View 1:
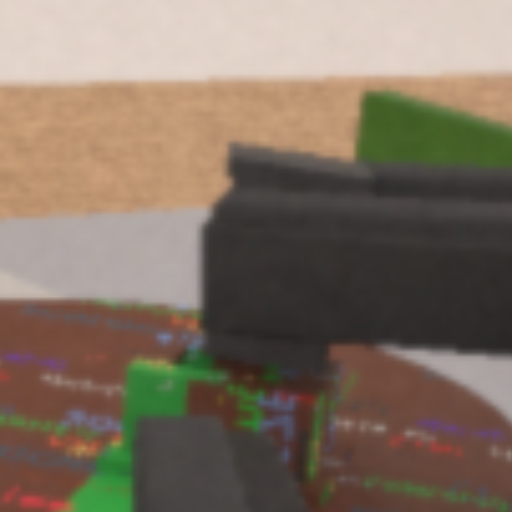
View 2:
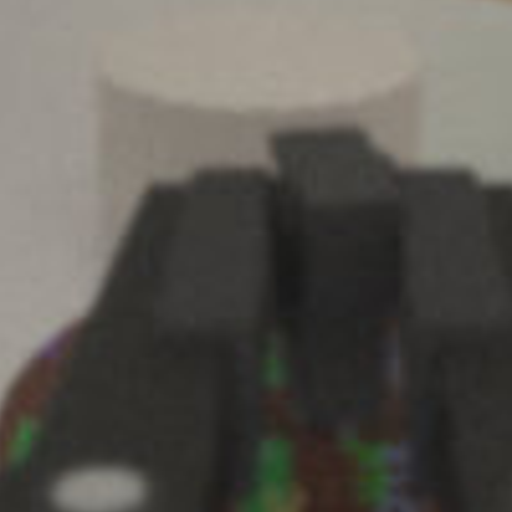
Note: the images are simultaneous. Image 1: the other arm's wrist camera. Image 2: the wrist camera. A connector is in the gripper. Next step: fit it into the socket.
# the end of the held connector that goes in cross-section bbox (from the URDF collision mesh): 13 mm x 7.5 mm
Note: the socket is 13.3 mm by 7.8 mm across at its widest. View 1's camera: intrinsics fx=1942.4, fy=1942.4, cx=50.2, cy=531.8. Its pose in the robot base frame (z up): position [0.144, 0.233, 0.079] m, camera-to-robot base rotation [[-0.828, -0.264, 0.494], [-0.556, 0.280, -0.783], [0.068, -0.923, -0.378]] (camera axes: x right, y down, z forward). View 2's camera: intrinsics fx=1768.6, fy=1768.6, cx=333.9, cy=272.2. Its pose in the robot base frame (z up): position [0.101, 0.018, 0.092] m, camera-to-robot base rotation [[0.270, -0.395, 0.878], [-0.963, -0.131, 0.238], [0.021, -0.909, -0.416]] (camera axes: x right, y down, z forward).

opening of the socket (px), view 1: [237, 364]
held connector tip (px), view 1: [262, 356]
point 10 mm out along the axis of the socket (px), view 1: [247, 274]
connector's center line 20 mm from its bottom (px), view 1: [297, 171]
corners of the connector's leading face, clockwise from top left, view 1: [202, 336], [321, 355], [325, 376], [202, 357]
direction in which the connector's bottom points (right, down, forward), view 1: [-0.14, 0.91, 0.39]
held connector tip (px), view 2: [328, 384]
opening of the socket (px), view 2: [333, 384]
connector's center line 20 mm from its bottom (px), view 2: [335, 176]
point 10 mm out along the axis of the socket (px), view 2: [335, 282]
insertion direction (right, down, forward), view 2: [-0.02, 0.91, 0.42]
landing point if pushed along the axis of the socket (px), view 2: [327, 399]
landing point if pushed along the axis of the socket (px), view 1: [261, 369]
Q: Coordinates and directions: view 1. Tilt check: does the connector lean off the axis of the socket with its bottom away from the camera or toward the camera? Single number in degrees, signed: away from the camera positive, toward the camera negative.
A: 0
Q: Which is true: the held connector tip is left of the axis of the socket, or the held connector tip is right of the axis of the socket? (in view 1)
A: right
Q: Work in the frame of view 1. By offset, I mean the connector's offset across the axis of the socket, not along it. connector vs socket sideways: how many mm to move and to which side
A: 3 mm, left
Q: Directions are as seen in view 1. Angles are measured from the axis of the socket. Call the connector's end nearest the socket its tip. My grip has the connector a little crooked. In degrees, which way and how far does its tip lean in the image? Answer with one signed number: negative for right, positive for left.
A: 4°
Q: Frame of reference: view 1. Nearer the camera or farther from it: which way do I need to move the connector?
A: Farther from it.
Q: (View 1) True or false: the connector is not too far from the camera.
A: True
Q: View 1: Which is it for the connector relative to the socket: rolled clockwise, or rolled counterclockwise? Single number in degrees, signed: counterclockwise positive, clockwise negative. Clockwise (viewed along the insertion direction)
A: +13
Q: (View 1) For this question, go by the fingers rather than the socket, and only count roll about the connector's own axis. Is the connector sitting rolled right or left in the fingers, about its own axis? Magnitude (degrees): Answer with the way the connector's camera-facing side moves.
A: right, 14°
